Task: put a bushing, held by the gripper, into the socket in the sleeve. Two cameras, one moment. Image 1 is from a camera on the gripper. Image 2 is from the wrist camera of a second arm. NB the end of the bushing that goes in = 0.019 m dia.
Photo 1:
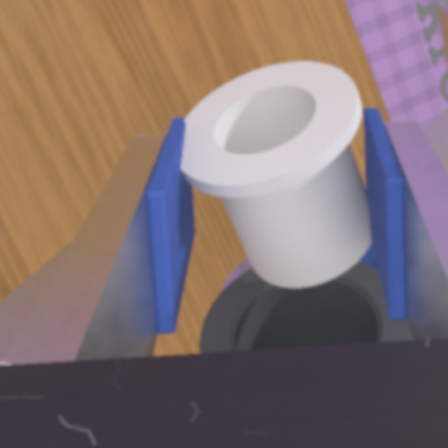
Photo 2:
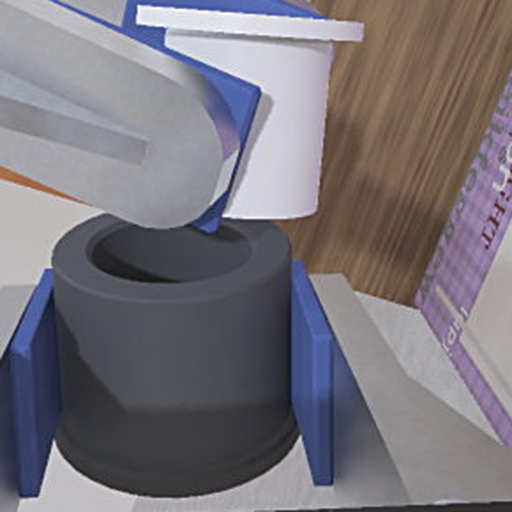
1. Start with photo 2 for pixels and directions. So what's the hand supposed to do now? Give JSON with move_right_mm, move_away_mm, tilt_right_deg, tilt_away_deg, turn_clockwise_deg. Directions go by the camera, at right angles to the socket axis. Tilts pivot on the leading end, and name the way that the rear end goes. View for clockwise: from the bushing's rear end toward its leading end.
{"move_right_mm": -7.8, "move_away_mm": 5.8, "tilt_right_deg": -6, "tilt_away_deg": -10, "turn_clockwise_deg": 0}
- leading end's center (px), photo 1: (312,236)
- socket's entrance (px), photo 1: (305,328)
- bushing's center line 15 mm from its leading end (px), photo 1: (280,156)
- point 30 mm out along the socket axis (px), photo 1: (284,158)
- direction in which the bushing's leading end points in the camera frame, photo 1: [0.29, 0.84, 0.46]
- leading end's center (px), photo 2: (235,201)
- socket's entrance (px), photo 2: (171,244)
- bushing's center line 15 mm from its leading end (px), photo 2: (245,73)
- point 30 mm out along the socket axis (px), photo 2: (163,6)
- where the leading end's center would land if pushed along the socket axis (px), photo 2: (236,263)
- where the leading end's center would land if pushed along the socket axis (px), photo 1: (316,276)

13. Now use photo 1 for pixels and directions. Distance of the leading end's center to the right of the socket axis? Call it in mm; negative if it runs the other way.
+2

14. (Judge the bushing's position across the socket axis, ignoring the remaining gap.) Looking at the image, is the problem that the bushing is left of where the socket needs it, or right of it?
It's right of it.
